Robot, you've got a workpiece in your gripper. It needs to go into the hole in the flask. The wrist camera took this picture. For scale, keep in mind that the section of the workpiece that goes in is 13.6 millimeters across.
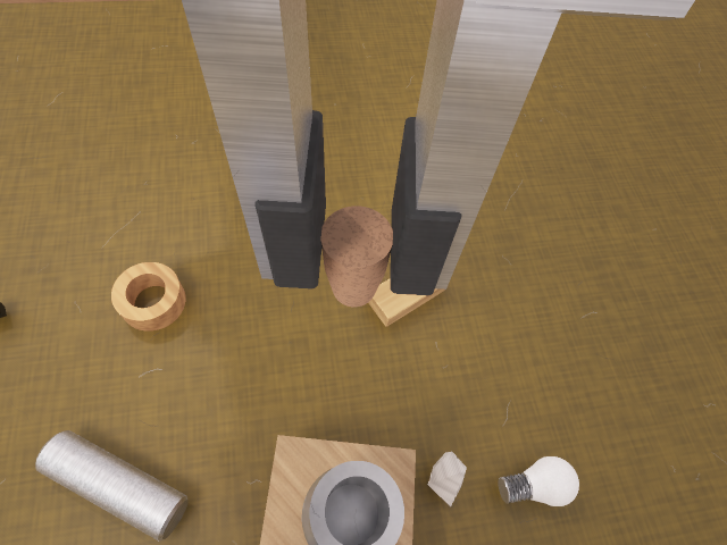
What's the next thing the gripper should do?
Tilt the workpiece's tail end 2.5 deg to the right, pivoting on its tip. Move the workpiece 2 mm to the right and 47 mm toward the bottom of the picture. Then slide it straight in.

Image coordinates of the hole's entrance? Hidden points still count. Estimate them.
(357, 511)

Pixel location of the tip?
(354, 287)

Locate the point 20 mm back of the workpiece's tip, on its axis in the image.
(356, 241)

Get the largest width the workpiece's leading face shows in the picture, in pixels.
43 px

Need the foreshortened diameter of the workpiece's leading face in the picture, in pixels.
38 px

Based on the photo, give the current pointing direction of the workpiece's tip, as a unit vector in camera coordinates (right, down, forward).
[-0.04, 0.48, 0.87]

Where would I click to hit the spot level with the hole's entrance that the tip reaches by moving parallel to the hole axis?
(349, 315)

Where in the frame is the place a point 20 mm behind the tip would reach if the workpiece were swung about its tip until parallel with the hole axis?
(361, 243)

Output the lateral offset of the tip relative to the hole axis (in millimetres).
47 mm

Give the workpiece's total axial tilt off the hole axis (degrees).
2.8 deg
